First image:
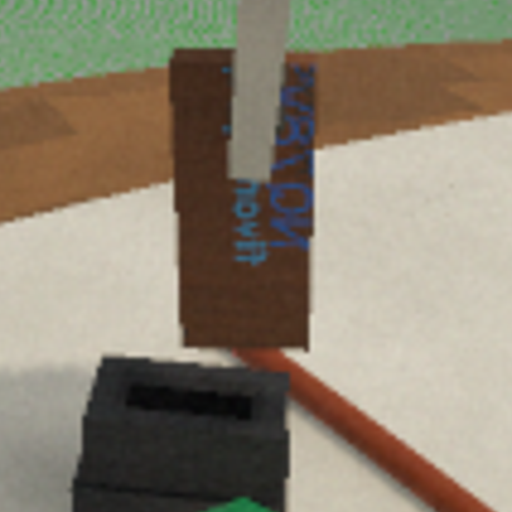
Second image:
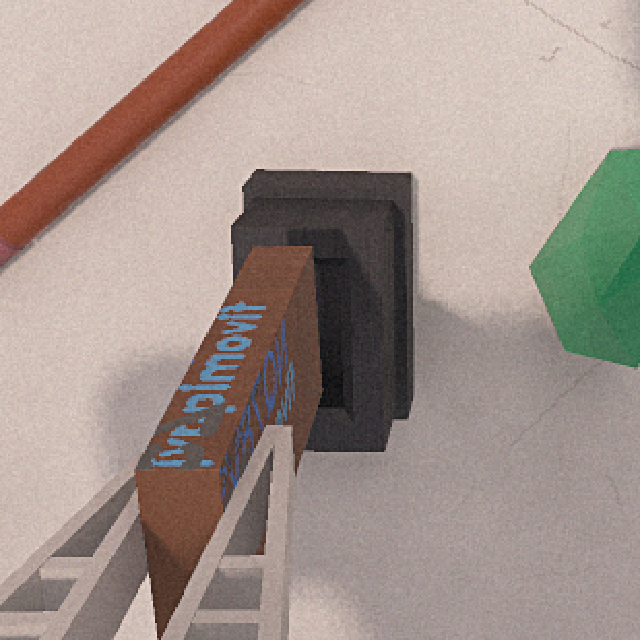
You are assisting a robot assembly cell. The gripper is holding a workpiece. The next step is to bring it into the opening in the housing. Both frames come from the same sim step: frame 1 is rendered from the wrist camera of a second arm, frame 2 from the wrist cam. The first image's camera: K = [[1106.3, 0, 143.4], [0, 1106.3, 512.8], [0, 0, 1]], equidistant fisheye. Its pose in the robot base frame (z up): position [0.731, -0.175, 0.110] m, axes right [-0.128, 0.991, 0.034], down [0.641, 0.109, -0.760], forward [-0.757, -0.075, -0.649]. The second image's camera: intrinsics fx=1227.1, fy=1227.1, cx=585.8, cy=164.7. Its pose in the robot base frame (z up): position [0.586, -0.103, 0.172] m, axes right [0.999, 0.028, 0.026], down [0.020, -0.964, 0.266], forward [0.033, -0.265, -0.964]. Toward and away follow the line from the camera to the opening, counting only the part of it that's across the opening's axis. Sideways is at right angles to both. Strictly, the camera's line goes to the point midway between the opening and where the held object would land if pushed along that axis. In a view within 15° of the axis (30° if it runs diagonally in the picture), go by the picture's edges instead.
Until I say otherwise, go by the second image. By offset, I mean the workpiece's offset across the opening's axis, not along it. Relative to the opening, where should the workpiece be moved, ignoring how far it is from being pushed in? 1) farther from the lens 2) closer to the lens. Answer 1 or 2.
1
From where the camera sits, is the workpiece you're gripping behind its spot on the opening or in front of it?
In front
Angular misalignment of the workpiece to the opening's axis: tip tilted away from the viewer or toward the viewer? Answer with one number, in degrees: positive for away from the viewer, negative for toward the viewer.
-4
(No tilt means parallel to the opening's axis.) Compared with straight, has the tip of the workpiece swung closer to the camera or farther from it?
closer
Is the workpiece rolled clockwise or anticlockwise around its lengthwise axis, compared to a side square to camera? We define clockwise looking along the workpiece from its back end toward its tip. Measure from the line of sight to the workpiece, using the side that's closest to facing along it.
Anticlockwise
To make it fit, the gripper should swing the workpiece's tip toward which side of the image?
Right
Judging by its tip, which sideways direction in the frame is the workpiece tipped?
Left
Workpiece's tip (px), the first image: (245, 338)
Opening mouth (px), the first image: (190, 394)
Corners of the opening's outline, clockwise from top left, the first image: (130, 375), (254, 388), (251, 414), (124, 401)
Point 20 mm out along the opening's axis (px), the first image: (196, 307)
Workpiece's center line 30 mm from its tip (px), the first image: (244, 195)
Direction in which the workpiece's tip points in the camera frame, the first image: [0.05, 0.76, 0.65]
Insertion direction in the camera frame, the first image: [-0.03, 0.76, 0.65]
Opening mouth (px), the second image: (310, 342)
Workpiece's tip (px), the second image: (288, 320)
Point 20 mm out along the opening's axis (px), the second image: (284, 397)
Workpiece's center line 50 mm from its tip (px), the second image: (203, 530)
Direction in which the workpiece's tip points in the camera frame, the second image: [-0.04, -0.35, 0.94]
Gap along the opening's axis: 14 mm
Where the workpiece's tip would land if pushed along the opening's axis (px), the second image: (307, 285)
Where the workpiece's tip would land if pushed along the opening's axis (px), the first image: (239, 399)
